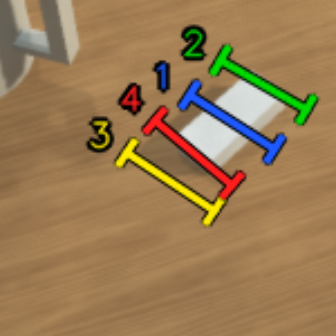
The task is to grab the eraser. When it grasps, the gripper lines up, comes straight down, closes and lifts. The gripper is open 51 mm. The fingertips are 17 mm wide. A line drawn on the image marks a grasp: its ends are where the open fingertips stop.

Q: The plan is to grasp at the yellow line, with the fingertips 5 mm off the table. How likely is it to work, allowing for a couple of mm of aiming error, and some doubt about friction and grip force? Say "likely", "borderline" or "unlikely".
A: unlikely
